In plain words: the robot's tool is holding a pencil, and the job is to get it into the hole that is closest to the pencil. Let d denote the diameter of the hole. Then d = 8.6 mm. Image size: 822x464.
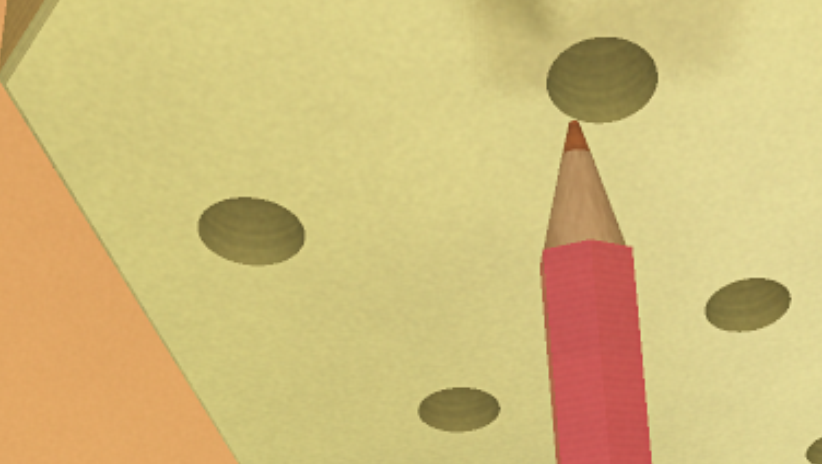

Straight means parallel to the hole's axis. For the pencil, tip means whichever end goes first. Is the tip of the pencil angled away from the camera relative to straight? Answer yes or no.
no
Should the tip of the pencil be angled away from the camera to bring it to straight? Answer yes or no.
yes
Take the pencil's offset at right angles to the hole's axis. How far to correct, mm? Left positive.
-2.6 mm
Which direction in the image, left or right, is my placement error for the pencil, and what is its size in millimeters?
Left, 2.6 mm
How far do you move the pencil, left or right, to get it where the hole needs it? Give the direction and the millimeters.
2.6 mm right
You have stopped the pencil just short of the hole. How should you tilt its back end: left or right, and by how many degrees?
Right, 3°
